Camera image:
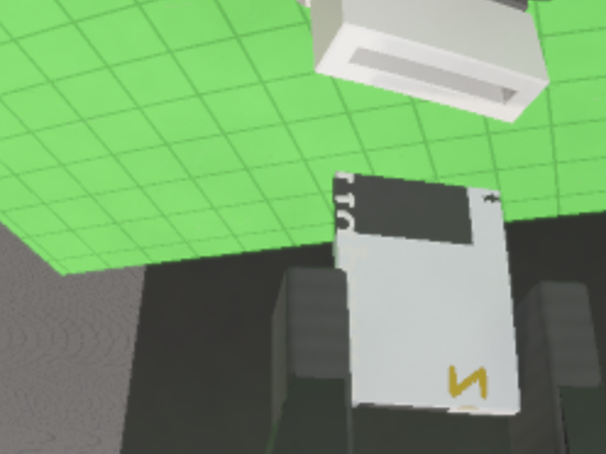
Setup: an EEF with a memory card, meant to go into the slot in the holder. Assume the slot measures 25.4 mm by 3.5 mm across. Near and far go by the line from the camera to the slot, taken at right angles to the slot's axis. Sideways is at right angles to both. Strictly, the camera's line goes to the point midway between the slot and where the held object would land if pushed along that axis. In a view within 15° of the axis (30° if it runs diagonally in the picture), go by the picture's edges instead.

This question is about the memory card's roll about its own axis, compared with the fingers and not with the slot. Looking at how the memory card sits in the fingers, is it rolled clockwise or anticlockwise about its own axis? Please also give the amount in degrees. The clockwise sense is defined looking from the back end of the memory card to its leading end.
Clockwise, 3°

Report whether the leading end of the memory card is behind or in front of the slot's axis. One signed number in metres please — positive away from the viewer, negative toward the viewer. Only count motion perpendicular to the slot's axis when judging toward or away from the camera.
0.0075

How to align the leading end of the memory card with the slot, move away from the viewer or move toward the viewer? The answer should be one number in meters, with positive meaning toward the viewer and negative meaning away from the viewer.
0.0075

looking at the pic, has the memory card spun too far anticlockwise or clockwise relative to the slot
anticlockwise

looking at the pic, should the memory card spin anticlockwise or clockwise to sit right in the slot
clockwise

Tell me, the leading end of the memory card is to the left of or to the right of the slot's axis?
Left

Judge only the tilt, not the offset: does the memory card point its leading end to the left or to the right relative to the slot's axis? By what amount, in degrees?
Right, 1°

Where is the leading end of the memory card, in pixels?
(417, 183)

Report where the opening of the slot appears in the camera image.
(436, 77)

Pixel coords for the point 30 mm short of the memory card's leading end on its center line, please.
(429, 393)

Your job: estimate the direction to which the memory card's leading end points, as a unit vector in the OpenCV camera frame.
[0.08, -0.92, 0.38]

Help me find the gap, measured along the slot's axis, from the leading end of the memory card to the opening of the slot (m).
0.0121 m

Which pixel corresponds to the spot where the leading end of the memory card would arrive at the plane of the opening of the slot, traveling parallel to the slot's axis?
(409, 114)
